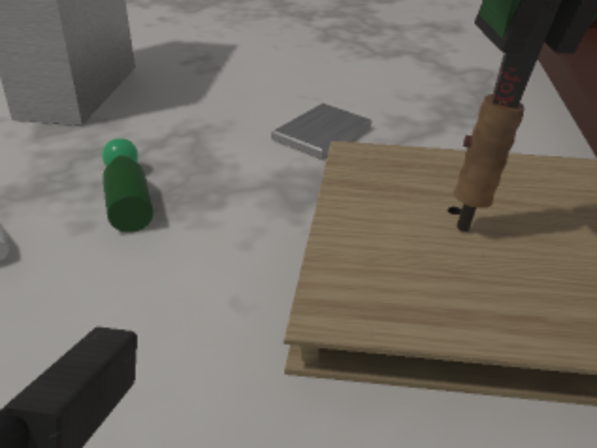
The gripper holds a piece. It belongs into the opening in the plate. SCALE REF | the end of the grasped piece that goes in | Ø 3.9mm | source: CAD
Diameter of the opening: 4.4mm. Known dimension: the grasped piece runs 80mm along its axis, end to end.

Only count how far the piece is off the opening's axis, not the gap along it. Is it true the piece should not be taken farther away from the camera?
No
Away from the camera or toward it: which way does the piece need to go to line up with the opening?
away
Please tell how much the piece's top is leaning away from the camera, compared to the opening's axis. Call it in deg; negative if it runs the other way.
5
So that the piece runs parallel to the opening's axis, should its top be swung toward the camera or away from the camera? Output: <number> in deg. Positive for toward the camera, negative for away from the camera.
5
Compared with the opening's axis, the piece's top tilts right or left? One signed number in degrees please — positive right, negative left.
8
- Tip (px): (462, 227)
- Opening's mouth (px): (454, 210)
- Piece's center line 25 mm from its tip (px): (488, 151)
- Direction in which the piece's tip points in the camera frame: [-0.17, 0.83, 0.54]
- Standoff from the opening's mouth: 1 mm
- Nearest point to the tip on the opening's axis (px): (455, 207)
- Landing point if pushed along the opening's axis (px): (462, 230)
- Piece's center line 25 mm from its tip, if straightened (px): (474, 152)
